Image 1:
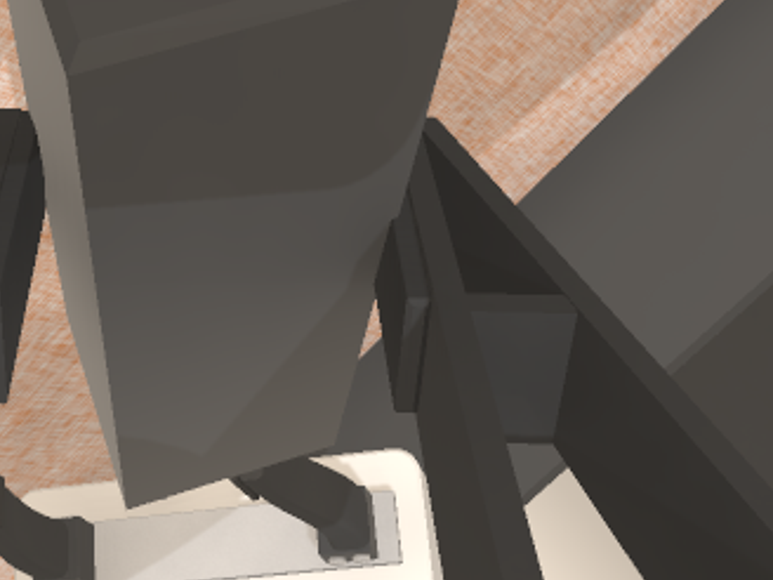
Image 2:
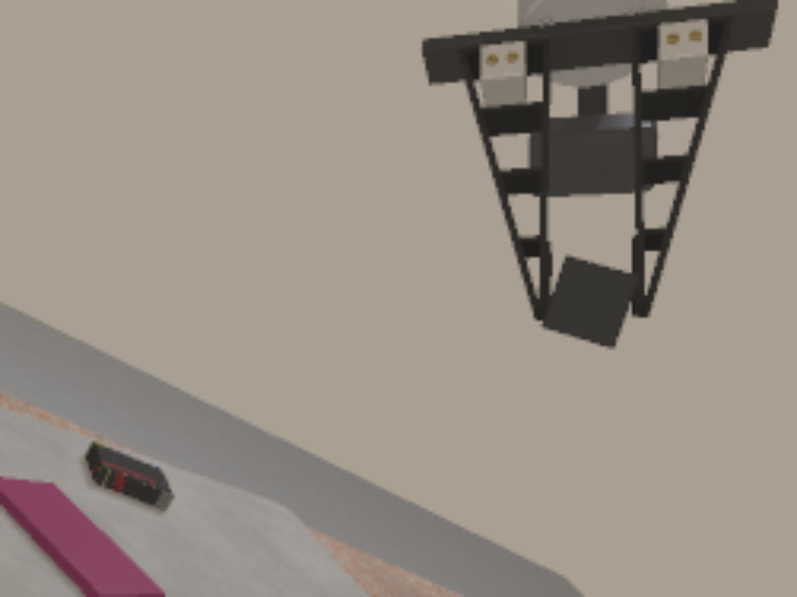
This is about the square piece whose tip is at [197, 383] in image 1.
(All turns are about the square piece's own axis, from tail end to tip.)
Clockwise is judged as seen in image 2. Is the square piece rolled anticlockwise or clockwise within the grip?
clockwise

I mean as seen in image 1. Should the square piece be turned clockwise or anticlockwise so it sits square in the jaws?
clockwise
